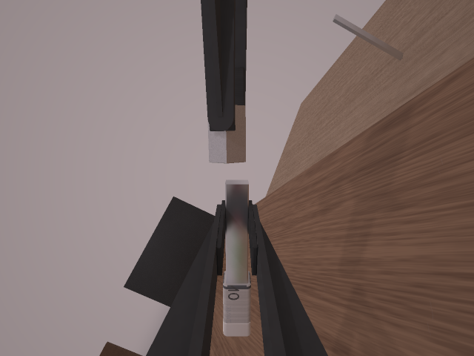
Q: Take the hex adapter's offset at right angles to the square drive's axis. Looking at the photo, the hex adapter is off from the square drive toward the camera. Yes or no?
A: No
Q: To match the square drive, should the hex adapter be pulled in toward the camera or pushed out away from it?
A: Pulled in
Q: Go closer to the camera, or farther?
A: Closer.
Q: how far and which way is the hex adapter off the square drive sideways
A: 5.2 mm left
